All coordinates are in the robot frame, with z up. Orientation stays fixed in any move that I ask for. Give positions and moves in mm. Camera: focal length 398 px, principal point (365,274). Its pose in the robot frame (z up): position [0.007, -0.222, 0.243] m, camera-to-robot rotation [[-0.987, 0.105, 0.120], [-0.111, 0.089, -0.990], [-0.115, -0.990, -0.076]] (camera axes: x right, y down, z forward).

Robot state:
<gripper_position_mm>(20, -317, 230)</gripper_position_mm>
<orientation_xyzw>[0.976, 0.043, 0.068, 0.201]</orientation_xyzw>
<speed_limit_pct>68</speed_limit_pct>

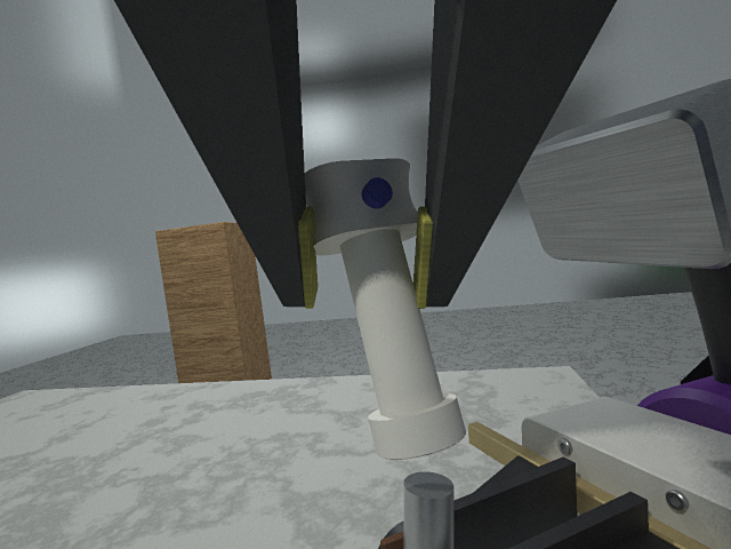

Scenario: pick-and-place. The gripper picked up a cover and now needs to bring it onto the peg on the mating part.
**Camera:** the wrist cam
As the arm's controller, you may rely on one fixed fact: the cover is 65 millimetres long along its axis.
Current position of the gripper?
(20, -317, 230)
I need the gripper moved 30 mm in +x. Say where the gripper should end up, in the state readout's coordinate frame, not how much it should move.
(50, -317, 230)
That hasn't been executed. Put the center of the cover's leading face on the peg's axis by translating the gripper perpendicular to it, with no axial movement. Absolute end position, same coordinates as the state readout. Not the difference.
(18, -321, 230)
